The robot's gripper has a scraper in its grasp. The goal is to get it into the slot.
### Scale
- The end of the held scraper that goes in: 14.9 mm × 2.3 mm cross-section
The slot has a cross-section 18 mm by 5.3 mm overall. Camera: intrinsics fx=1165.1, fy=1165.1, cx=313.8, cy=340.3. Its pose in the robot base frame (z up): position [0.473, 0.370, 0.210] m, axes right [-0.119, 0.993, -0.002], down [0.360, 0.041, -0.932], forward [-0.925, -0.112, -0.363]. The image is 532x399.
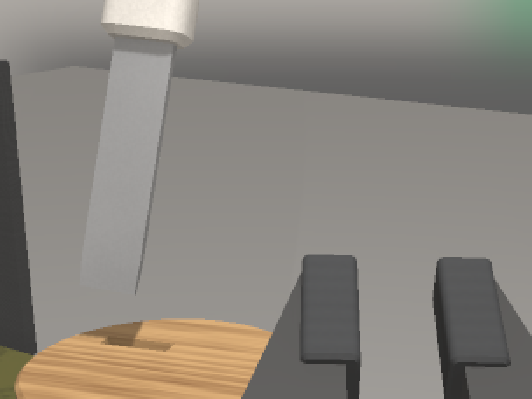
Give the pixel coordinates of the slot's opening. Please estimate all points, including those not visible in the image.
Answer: (137, 343)
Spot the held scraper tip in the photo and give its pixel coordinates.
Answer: (107, 290)
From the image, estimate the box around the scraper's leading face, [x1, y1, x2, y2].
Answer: [79, 285, 136, 294]
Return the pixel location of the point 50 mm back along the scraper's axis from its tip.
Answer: (139, 84)
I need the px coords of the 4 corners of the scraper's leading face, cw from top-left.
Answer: (79, 285), (81, 285), (136, 294), (134, 294)
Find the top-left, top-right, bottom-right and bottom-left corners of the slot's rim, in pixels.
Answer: (99, 343), (109, 336), (174, 344), (166, 351)
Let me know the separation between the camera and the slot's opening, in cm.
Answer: 29.4 cm
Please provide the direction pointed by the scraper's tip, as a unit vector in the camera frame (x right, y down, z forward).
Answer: [-0.16, 0.99, 0.05]
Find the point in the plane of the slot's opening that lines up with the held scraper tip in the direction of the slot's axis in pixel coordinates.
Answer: (112, 349)
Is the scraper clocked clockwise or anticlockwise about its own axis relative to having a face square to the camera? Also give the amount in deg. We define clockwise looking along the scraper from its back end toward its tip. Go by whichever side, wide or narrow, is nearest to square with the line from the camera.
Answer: Clockwise, 22 deg
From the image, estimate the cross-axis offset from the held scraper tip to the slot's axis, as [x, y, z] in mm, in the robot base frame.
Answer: [-4.2, 5.3, 0.0]
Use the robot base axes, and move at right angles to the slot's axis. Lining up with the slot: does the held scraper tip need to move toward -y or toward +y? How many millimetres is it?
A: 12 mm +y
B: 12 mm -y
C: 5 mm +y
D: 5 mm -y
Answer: C
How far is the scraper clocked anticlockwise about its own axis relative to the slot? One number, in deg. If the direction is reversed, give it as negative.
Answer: 4
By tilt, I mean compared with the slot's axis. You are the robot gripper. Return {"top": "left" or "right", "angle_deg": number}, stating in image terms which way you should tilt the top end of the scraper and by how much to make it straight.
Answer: {"top": "left", "angle_deg": 12}
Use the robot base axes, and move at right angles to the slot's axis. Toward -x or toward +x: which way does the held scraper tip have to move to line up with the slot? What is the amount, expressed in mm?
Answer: -x, 4 mm
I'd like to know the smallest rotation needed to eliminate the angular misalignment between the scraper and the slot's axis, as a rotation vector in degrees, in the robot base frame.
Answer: [7, 19, 0]
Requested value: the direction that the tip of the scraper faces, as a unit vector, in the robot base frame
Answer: [0.33, -0.12, -0.94]
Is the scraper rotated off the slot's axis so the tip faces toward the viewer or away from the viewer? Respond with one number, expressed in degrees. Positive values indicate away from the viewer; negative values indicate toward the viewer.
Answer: -17
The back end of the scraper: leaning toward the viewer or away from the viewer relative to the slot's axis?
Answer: Away
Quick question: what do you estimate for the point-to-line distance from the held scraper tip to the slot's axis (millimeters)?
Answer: 7 mm
